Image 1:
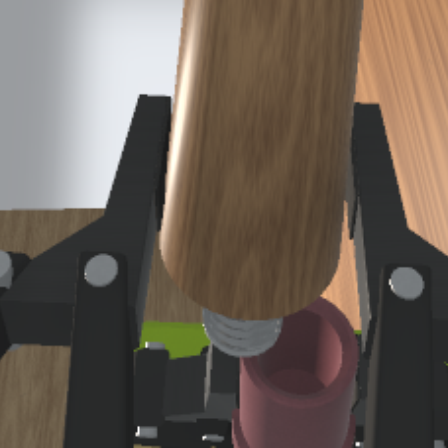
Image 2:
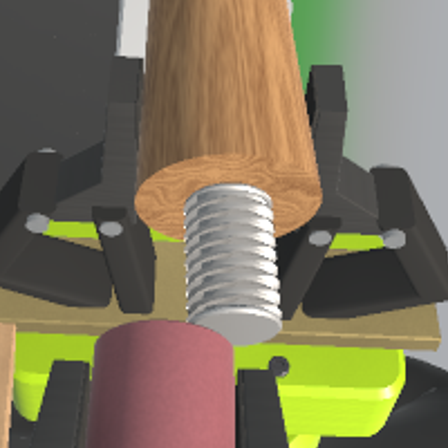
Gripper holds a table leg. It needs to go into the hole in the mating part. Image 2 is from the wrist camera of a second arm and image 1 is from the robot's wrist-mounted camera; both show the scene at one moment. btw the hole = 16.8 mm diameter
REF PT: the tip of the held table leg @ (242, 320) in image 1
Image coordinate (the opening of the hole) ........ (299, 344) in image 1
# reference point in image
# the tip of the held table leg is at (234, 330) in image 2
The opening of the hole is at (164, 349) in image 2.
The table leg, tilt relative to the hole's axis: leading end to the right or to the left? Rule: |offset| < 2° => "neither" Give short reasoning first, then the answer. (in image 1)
Leading end at (242, 320)
50 mm back along its center line: (261, 126)
If it were straight, that would be at (245, 140)
The difference has a component of 13.9 px to the right
At about 6.03 px/mm, that's 13.9 / 6.03 = 2.3 mm
Its tail end leans asin(2.3 / 50) = 3° that way, so its leading end points to the left
Answer: Left
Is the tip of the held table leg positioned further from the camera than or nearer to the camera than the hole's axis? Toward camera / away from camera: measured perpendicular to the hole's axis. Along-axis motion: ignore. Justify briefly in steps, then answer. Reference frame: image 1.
Image 1: leading end at (242, 320), hole at (299, 344)
Image 2: leading end at (234, 330), hole at (164, 349)
Let g be the gap along the axis, d the offset away from image 1's camera, and s the offset to the right in image 1
s ≈ -11.4 mm
In image 1 it looks 2.8 mm out along the axis: 0.51 g + 0.86 d + 0.05 s = 2.8
In image 2 it looks 3.6 mm out along the axis: 0.91 g + 0.41 d - 0.02 s = 3.6
Solving: g = 2.6 mm, d = 2.3 mm
Answer: Further
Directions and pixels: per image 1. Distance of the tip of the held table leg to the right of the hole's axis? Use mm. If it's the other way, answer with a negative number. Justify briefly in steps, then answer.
Leading end at (242, 320), hole at (299, 344)
Gap along the axis ≈ 2.7 mm
Pushed straight in, it lands at (242, 328)
Its miss has a component of 58.4 px to the left
Scale that way ≈ 5.14 px/mm
Offset = 58.4 / 5.14 = 11.4 mm
Answer: -11.4
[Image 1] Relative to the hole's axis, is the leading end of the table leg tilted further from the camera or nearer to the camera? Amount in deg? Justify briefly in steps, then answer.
Leading end at (242, 320)
50 mm back along its center line: (261, 126)
If it were straight, that would be at (245, 140)
The difference has a component of 15.5 px further from the camera
At about 4.66 px/mm, that's 15.5 / 4.66 = 3.3 mm
Its tail end leans asin(3.3 / 50) = 4° that way, so its leading end points nearer to the camera
Answer: 4° nearer
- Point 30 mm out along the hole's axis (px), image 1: (307, 246)
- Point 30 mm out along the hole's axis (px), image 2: (170, 195)
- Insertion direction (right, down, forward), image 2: [-0.04, 0.78, -0.62]
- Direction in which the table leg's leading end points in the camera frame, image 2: [0.01, 0.82, -0.57]
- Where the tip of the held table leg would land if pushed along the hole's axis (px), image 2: (234, 345)
